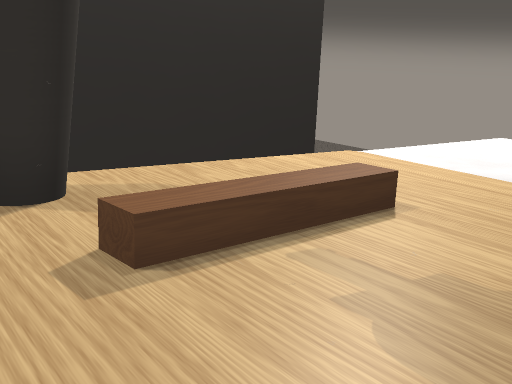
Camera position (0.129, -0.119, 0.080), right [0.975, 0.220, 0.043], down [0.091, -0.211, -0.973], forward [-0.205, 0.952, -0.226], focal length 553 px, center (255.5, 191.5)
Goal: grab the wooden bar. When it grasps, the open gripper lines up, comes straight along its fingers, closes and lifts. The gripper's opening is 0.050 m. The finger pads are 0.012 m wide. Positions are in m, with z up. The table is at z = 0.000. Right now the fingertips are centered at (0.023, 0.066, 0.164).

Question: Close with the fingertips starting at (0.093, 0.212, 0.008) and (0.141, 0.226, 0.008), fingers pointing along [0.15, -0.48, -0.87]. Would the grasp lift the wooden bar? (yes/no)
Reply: no
